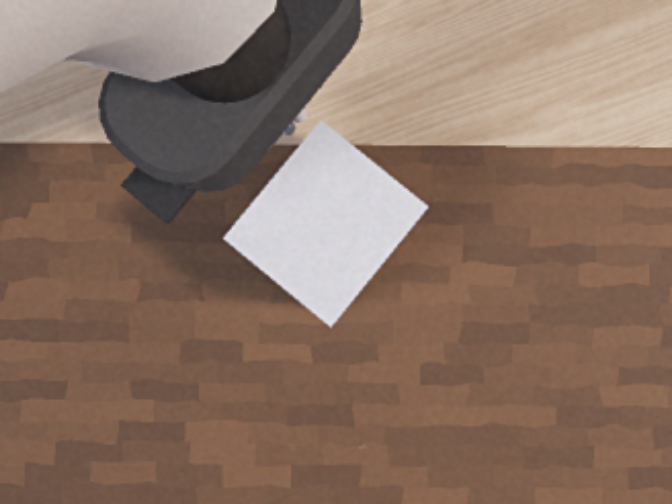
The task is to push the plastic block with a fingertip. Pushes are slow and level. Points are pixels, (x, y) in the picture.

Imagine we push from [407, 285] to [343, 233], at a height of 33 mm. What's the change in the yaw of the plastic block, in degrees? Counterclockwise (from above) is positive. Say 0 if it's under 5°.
0
